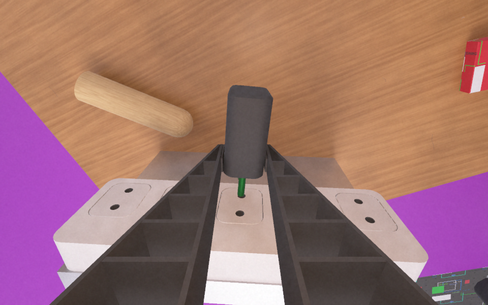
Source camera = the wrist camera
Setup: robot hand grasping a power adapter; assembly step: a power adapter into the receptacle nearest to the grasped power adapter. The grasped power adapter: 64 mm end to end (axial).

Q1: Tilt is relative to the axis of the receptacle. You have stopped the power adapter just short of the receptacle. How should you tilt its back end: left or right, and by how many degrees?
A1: Left, 4°
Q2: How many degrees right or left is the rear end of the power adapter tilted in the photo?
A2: 4° right.
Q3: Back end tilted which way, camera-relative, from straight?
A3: Away from the camera.
